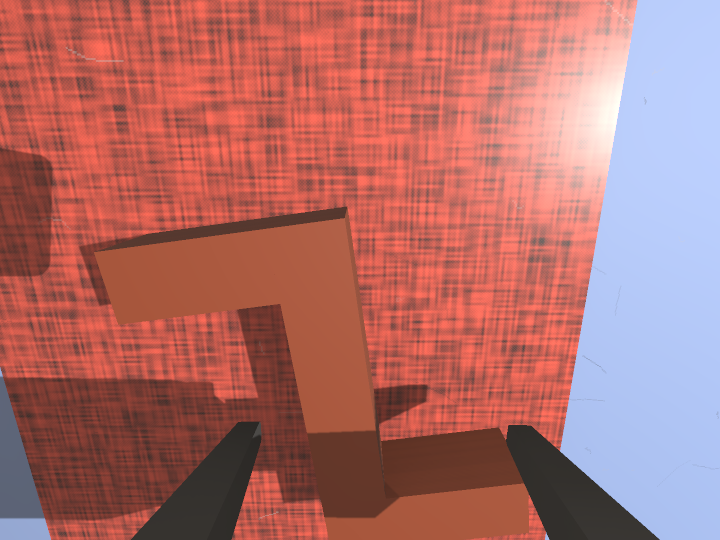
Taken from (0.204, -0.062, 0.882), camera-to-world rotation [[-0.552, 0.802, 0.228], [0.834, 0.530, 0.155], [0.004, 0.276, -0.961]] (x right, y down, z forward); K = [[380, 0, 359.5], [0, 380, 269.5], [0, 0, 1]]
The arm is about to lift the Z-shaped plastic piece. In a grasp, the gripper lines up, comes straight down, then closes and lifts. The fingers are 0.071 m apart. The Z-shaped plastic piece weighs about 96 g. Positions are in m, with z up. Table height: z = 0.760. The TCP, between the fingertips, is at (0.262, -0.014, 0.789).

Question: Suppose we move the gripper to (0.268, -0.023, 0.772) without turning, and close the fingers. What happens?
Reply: It's held firmly, and lifts cleanly.

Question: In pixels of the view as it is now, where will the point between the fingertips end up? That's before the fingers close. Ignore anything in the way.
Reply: (349, 395)
